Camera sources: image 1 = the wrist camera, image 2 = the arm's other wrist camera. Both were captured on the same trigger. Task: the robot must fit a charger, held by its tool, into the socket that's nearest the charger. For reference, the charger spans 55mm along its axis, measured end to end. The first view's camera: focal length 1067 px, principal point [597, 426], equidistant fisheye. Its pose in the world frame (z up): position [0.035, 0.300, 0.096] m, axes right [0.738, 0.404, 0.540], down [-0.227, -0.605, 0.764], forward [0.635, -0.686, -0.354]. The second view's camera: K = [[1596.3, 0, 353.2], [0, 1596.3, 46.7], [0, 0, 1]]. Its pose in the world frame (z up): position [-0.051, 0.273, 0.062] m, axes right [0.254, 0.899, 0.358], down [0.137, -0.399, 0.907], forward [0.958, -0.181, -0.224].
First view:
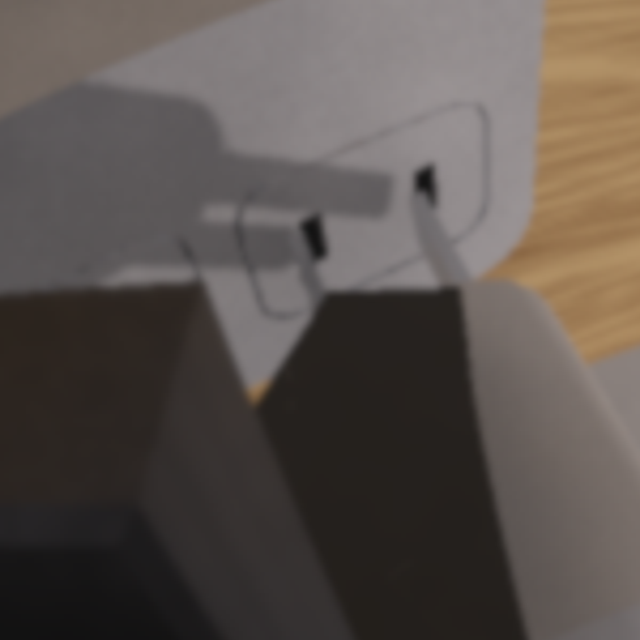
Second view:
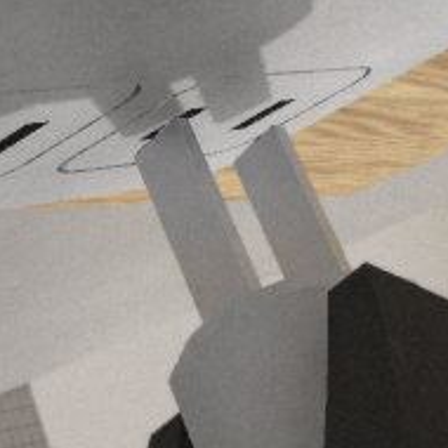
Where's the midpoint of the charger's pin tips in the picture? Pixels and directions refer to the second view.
[209, 138]

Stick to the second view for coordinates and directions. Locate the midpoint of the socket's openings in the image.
[219, 119]

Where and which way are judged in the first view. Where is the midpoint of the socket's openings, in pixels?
[370, 214]

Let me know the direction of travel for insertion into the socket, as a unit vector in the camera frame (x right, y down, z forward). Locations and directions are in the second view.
[-0.36, -0.91, 0.22]

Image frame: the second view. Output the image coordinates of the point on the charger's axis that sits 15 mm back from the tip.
[272, 278]

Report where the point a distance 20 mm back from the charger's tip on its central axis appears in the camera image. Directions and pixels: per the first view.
[422, 369]

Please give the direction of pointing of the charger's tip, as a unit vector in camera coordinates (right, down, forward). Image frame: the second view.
[-0.41, -0.80, 0.44]

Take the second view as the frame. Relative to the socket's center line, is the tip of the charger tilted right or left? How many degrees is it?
4 deg left

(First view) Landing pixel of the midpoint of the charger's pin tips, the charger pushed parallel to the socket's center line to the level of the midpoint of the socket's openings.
[353, 223]

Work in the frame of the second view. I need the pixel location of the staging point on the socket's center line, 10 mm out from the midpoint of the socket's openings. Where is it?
[256, 218]

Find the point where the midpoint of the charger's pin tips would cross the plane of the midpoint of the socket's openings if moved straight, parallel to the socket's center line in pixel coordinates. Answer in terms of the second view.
[203, 121]

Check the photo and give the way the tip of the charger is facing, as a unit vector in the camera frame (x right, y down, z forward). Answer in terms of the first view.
[-0.42, -0.71, 0.56]

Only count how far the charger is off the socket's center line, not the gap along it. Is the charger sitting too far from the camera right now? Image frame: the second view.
No

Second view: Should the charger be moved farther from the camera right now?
Yes

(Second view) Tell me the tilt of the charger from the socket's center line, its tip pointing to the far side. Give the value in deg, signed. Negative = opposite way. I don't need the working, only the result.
14

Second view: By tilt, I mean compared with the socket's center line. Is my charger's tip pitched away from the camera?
Yes.

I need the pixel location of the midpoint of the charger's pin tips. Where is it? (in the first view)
[360, 234]

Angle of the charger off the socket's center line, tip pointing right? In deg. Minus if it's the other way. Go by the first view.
5
